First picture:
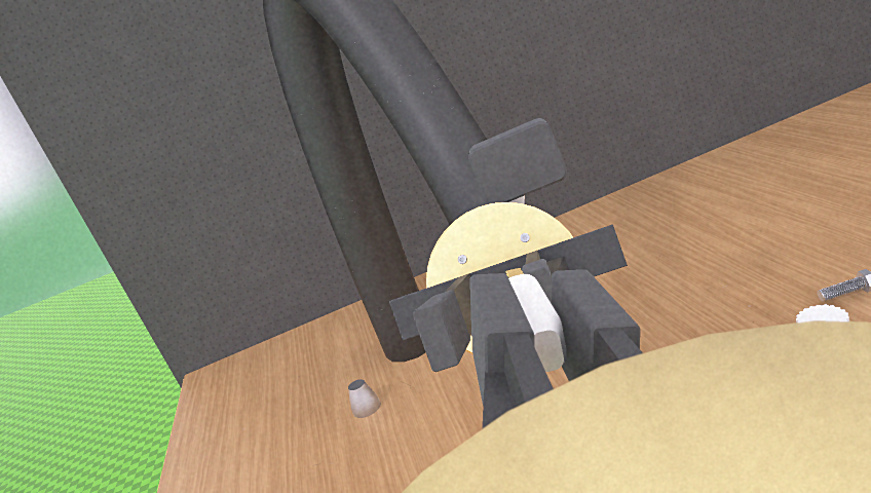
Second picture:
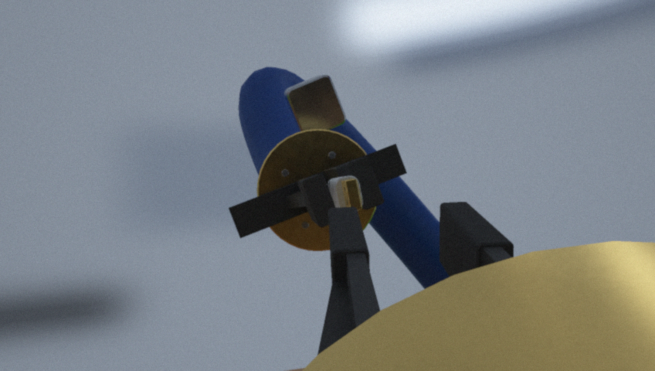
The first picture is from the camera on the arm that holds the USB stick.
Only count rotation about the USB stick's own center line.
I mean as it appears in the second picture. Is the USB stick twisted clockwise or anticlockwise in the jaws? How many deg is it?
10° clockwise

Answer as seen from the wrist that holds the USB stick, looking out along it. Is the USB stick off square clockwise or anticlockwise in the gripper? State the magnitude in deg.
10° anticlockwise
